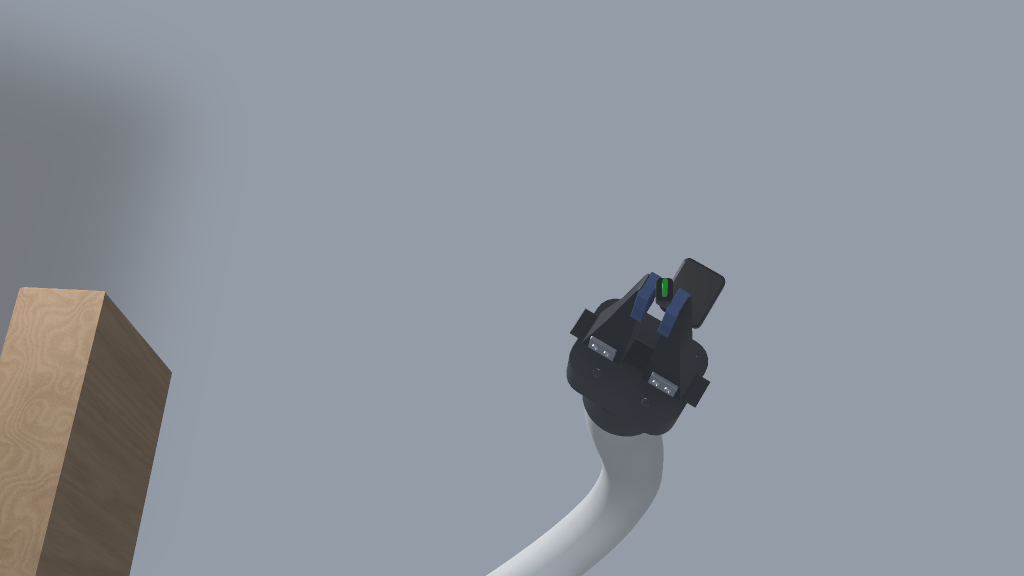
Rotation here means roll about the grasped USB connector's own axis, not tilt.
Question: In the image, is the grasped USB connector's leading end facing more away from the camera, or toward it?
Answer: Toward
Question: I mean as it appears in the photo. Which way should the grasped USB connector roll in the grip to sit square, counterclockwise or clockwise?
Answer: Clockwise
